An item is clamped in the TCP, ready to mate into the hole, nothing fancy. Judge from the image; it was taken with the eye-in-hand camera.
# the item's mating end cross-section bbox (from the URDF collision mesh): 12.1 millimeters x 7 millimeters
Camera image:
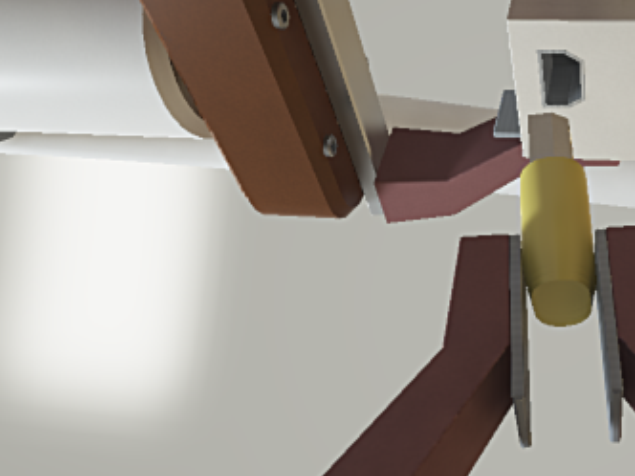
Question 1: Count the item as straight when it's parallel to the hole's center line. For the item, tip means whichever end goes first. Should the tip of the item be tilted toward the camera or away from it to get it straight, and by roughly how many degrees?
Toward the camera, 2.3°
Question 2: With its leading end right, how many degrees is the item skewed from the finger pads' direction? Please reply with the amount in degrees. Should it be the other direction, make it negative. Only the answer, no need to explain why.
0.0
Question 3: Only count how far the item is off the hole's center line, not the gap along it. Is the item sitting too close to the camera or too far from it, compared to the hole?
Too close
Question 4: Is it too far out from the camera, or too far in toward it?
Too far in toward the camera, 2.6 mm.
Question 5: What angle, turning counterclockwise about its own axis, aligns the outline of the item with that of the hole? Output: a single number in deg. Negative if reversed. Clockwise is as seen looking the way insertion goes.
-3.1
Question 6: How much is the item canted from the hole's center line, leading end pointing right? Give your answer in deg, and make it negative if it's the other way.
-8.9
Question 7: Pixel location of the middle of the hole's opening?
(562, 80)
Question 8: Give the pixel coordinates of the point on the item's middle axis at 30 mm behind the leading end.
(559, 265)
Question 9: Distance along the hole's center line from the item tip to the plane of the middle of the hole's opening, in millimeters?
19.5 mm
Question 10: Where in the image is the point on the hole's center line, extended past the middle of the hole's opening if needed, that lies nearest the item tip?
(550, 148)
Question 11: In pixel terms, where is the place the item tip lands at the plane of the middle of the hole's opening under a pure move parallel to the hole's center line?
(563, 69)
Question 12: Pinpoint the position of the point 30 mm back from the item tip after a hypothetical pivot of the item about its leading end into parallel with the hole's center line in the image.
(529, 266)
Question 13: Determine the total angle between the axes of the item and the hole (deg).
9.2°
